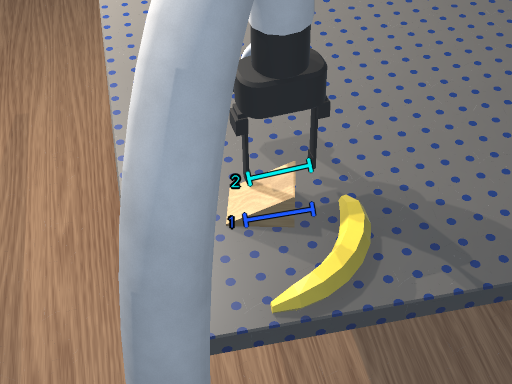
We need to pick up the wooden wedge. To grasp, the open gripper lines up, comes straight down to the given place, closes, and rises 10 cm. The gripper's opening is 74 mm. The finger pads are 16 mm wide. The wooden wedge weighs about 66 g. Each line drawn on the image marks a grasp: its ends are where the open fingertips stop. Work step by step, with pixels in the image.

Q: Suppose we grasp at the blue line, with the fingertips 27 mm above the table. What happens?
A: Open fingertips: (245, 220) and (312, 209)
Way in: clear.
The fingers overlap it by 19 mm from their tips.
They meet a corner or a slope.
That's too steep for friction to hold.
Answer: It slips out as the fingers close.
